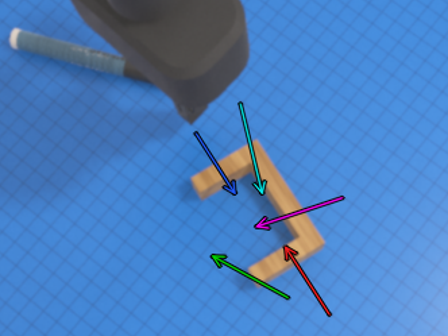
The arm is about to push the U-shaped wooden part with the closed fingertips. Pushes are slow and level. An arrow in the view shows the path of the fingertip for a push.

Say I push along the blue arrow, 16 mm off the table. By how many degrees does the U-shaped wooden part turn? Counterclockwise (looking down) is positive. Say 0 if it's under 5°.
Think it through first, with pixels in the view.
The push goes from (195, 133) to (234, 193).
In the view, it goes mostly down.
The center of mass is at (266, 208).
The push's line passes left of the center of mass.
Pushing down, left of the center of mass, turns it counterclockwise.
Answer: 15
